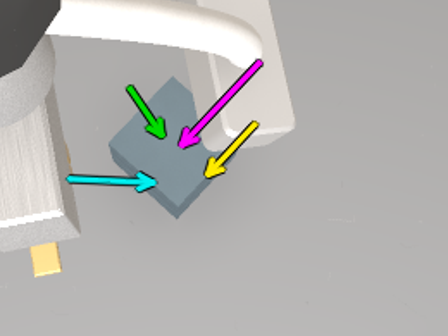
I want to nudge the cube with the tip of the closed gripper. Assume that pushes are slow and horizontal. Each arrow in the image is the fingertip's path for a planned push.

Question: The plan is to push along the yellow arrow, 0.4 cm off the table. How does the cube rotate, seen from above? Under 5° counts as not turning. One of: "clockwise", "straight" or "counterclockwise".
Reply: clockwise
